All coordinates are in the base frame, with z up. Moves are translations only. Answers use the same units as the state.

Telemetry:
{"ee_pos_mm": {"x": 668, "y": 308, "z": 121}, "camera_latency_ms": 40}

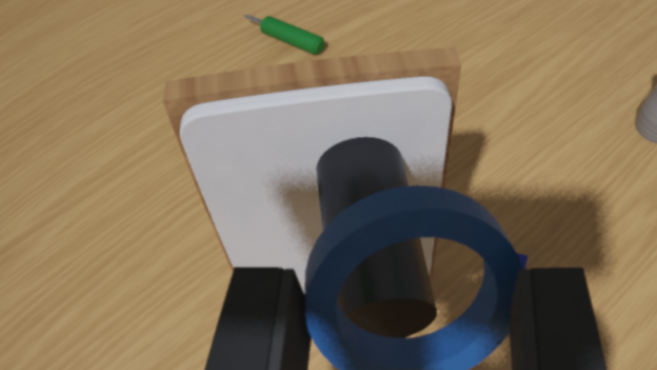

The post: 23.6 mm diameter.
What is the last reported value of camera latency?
40 ms
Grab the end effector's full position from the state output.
{"x": 668, "y": 308, "z": 121}
